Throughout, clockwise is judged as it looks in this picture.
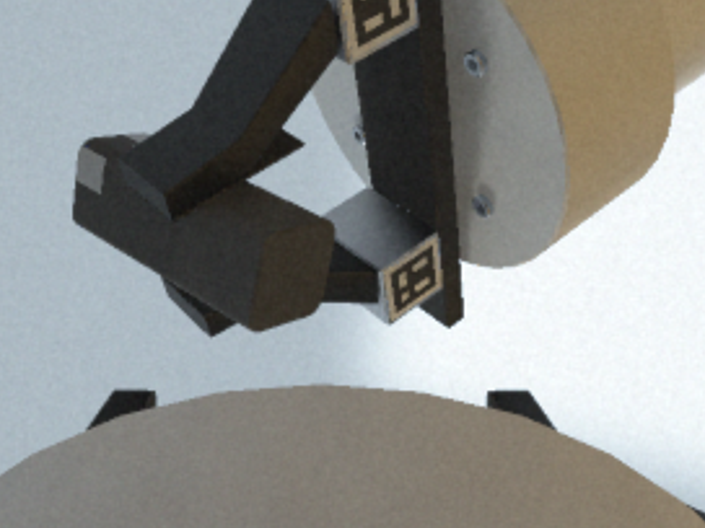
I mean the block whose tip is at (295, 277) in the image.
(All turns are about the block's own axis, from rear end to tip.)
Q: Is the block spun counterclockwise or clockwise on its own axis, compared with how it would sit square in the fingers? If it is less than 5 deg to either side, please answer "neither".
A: clockwise
